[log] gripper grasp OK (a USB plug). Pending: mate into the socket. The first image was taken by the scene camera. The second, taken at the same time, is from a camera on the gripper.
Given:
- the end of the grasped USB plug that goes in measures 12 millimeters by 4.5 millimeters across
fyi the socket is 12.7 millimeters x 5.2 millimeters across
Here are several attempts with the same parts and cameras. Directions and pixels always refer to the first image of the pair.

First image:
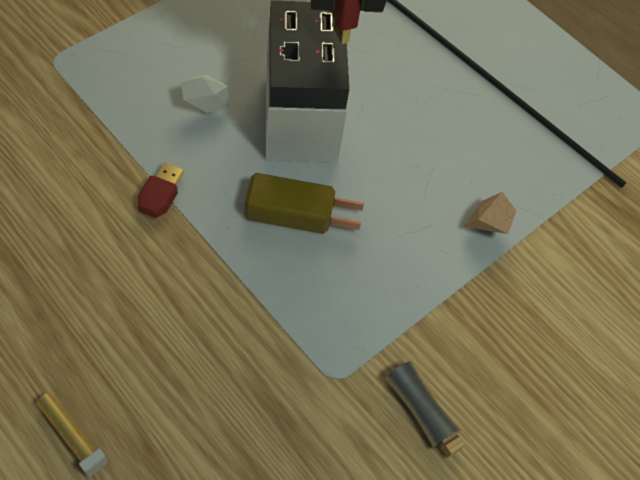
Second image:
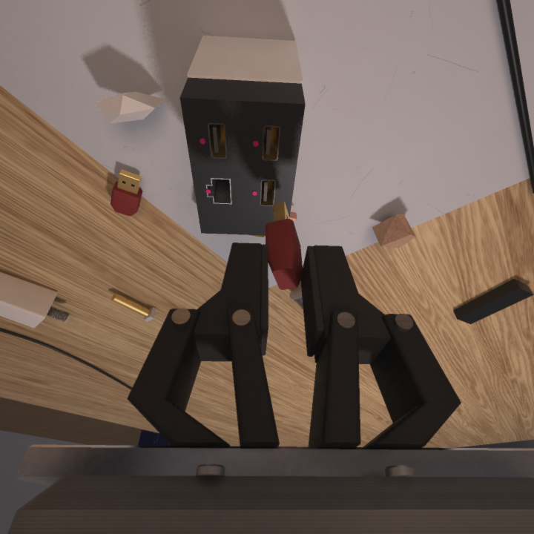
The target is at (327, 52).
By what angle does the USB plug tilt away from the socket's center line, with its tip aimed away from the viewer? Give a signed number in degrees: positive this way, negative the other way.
0

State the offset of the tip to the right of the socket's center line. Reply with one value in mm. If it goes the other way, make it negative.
6

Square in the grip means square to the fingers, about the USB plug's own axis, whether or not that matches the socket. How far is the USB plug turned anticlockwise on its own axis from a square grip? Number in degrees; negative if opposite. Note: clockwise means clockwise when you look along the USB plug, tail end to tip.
19

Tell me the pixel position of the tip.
(341, 35)

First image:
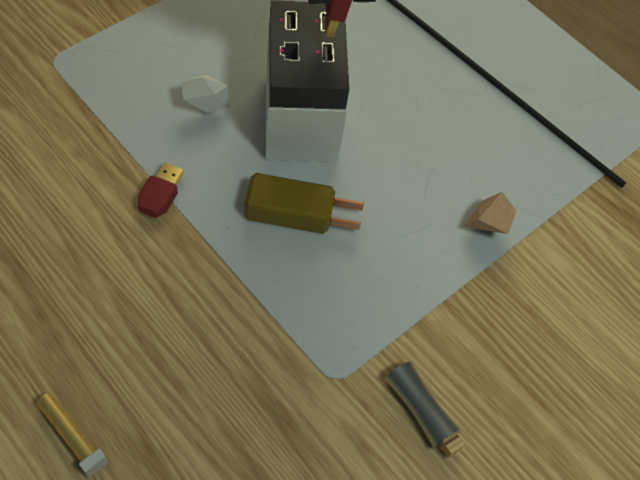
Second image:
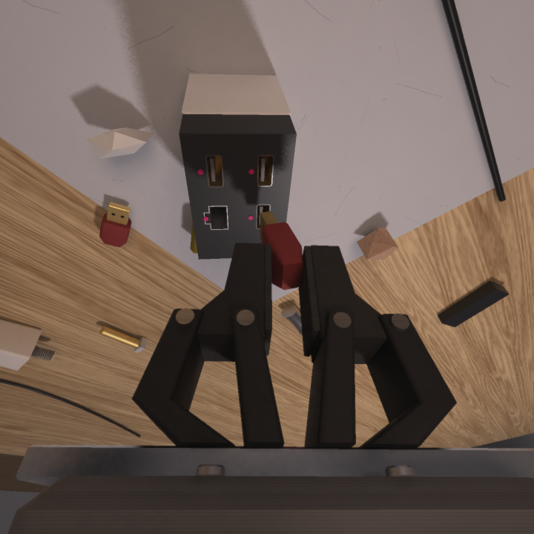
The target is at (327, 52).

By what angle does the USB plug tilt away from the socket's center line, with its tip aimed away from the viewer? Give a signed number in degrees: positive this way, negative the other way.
-8

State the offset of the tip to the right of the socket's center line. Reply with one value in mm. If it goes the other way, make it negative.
-1

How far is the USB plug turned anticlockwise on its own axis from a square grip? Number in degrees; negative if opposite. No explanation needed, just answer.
2

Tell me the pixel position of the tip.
(328, 29)

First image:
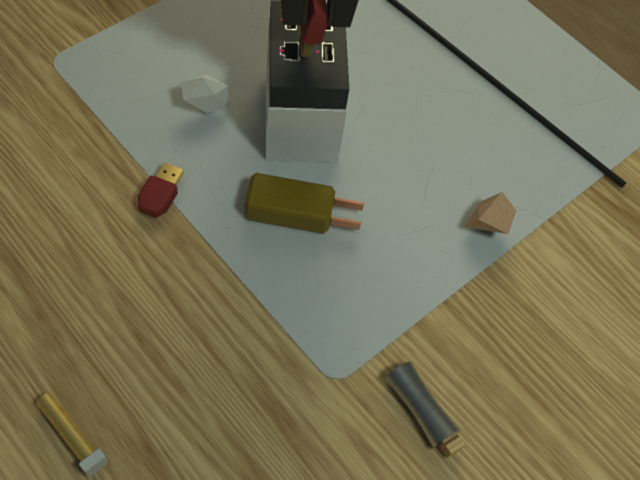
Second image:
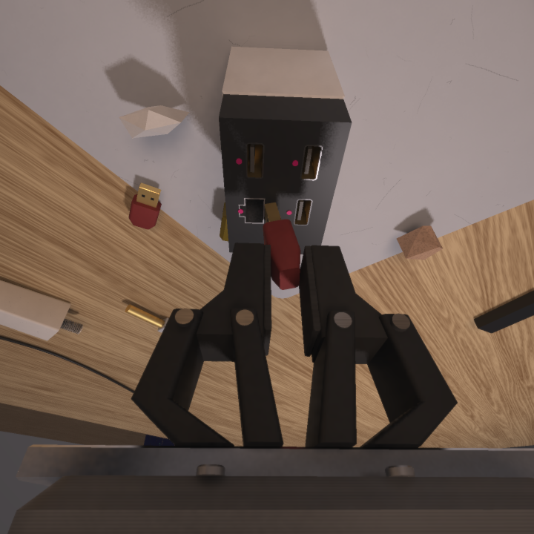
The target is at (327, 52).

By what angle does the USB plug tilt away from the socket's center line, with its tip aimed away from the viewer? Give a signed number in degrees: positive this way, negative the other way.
-2

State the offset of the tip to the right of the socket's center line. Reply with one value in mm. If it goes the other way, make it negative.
-13

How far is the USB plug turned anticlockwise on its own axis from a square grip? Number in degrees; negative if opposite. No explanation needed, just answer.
6

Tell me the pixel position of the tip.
(303, 48)

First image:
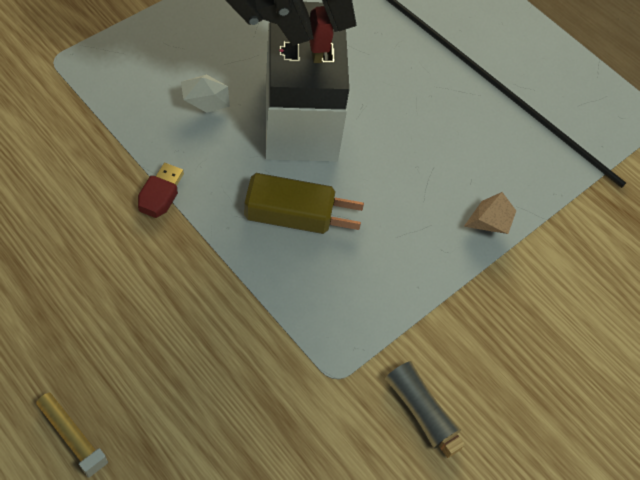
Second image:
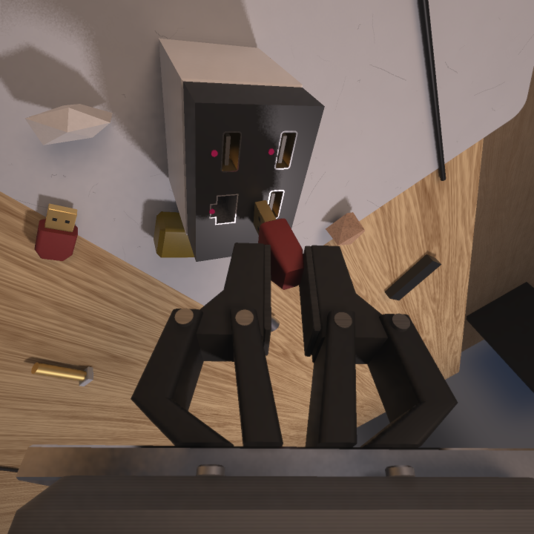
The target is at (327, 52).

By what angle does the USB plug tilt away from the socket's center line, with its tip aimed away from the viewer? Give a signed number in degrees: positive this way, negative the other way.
7

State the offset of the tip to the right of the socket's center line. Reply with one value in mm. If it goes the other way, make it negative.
-6

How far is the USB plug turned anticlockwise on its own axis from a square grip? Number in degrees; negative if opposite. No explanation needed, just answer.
-2

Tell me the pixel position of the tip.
(316, 53)

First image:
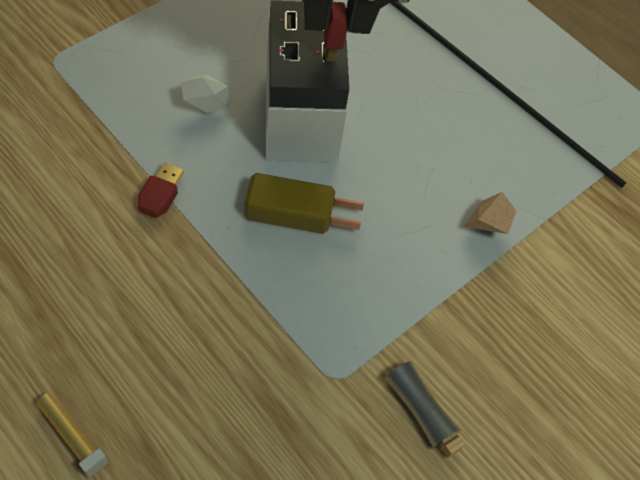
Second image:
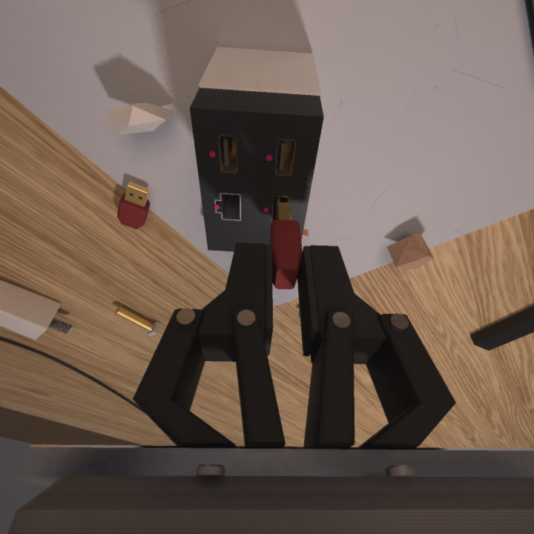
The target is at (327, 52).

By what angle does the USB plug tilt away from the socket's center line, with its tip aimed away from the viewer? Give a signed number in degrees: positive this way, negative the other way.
2

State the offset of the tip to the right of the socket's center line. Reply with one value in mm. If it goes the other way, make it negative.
1

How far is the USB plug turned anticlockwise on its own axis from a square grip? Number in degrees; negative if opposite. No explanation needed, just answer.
0

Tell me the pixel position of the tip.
(330, 52)

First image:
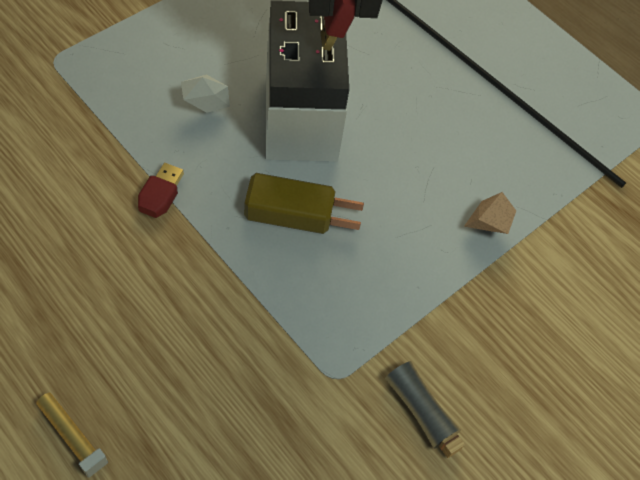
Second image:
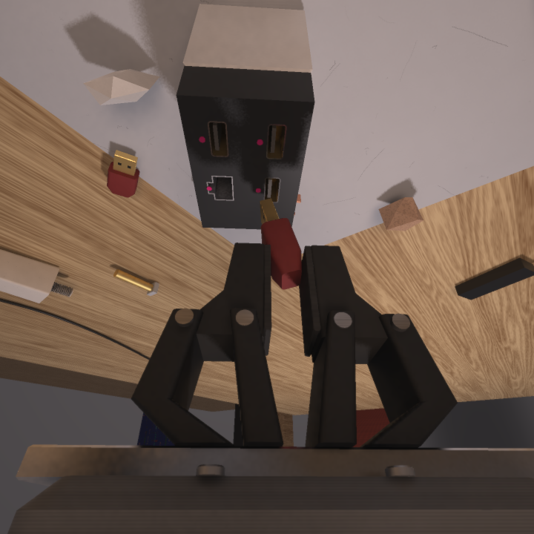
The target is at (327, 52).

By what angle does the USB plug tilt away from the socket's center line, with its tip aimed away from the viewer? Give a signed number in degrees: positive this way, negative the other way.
-4

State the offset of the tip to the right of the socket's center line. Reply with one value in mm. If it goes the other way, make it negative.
-2

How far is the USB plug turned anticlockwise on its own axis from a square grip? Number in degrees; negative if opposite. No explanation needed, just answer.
5

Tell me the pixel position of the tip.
(325, 41)
